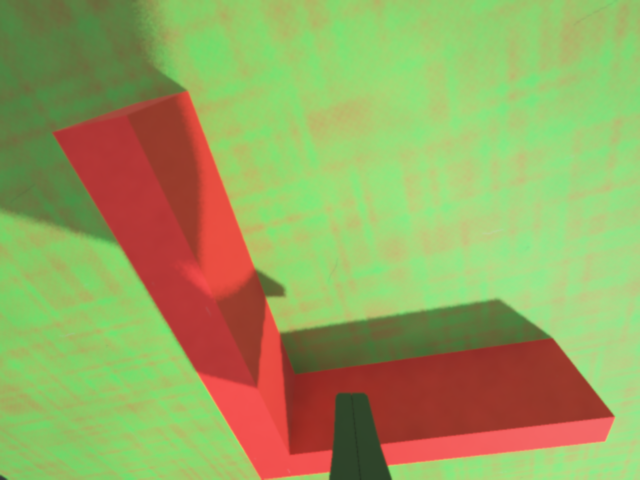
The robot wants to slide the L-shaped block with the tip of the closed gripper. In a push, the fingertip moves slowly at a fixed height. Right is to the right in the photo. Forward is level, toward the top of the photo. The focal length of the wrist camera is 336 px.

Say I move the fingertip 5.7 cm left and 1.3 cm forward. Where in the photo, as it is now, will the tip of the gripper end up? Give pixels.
(167, 370)

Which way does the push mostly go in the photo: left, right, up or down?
left

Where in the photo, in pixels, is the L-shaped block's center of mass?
(331, 362)

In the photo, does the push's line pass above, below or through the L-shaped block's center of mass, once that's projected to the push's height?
Through it

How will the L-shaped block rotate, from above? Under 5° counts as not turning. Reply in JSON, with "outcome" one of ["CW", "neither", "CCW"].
{"outcome": "neither"}

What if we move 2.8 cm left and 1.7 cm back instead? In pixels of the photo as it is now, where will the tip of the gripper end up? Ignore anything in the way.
(268, 426)

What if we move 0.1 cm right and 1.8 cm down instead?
(349, 352)

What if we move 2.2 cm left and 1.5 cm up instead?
(278, 443)

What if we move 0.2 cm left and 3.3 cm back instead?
(340, 450)

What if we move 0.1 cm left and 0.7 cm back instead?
(348, 408)
